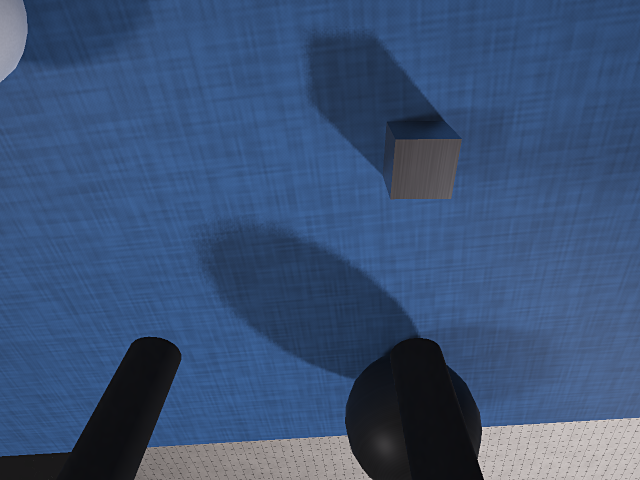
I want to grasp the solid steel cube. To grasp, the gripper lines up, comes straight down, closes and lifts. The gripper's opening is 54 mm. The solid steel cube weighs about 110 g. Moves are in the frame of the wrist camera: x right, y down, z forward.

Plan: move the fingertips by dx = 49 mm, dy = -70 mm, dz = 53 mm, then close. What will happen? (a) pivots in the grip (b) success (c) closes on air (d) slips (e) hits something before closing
b

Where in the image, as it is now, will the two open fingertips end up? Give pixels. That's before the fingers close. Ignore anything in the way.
[351, 136] and [489, 136]
